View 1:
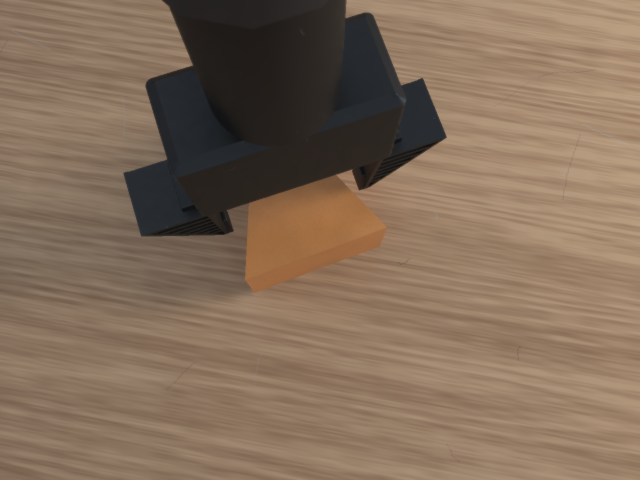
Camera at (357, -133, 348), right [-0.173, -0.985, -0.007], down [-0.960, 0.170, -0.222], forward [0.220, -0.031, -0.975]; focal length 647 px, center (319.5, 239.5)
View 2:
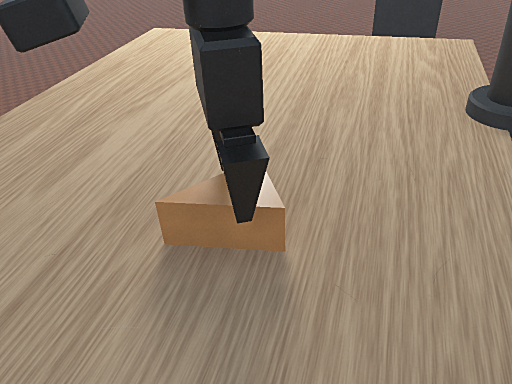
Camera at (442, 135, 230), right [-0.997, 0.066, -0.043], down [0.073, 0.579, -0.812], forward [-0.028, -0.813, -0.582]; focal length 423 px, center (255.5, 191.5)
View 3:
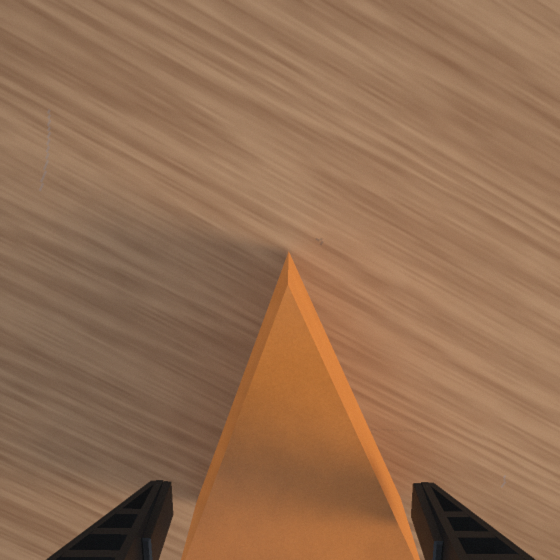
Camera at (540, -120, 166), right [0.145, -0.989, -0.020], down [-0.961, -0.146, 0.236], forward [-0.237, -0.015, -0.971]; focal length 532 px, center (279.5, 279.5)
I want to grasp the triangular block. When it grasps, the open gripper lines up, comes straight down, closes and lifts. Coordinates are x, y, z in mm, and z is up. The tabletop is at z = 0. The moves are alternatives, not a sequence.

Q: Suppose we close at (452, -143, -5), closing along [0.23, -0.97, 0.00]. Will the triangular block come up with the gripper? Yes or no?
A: No

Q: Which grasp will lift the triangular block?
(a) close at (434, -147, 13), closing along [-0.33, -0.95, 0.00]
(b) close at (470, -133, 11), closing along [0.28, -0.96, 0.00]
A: (b)

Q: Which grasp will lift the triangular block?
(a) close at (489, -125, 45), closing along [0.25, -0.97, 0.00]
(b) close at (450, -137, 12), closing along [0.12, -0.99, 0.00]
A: (b)
